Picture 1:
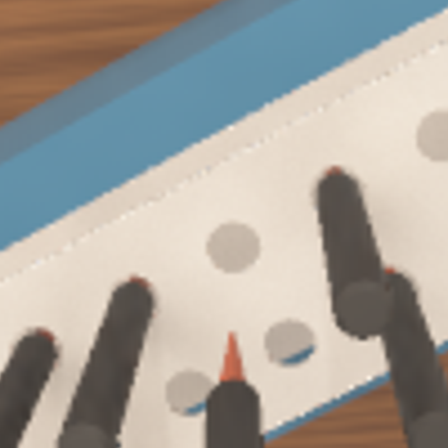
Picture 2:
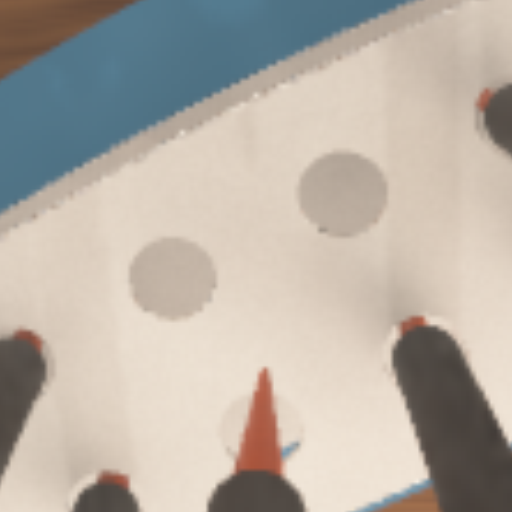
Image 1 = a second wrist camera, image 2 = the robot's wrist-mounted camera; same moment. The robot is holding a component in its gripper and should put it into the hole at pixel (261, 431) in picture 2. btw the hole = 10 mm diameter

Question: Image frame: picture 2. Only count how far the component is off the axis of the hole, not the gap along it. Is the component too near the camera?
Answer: Yes
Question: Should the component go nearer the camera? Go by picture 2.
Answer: No
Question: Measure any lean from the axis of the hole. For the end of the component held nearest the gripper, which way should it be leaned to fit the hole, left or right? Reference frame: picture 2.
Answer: right
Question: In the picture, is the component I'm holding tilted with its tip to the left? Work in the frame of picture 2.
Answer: No
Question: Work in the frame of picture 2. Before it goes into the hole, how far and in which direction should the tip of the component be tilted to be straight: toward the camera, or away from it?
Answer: 2° away from the camera
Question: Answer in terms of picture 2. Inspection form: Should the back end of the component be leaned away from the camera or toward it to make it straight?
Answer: The back end should be leaned 2° toward the camera.
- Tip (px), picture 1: (232, 334)
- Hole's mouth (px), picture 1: (233, 248)
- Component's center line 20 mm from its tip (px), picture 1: (232, 374)
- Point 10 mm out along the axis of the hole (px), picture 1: (232, 265)
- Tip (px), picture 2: (264, 372)
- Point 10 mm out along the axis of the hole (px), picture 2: (262, 463)
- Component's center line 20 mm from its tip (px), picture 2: (260, 450)
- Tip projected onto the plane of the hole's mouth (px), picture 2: (263, 337)
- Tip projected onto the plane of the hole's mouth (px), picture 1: (234, 308)
